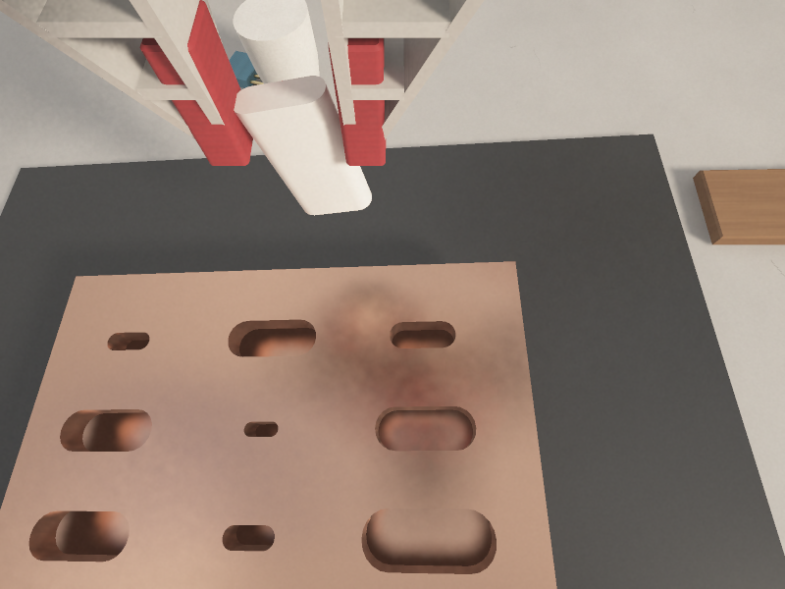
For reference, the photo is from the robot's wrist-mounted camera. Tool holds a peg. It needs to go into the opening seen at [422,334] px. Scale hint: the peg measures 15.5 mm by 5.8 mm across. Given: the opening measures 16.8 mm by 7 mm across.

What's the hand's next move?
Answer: Tilt the peg's tail end 6.7 degrees right, pivoting on its tip. Shift the peg 12.3 mm right and 25.6 mm towards the camera. Then push it straight in.
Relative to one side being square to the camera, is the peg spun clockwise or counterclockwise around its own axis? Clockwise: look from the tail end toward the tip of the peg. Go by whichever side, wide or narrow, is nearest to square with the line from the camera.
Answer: clockwise
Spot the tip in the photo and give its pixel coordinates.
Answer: [337, 201]
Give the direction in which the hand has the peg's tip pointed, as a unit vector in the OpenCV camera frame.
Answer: [0.19, 0.38, 0.91]
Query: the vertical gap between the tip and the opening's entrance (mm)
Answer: 27.2 mm
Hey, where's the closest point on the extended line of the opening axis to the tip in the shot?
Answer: [420, 294]
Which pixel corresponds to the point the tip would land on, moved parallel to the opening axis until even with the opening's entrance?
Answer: [356, 258]
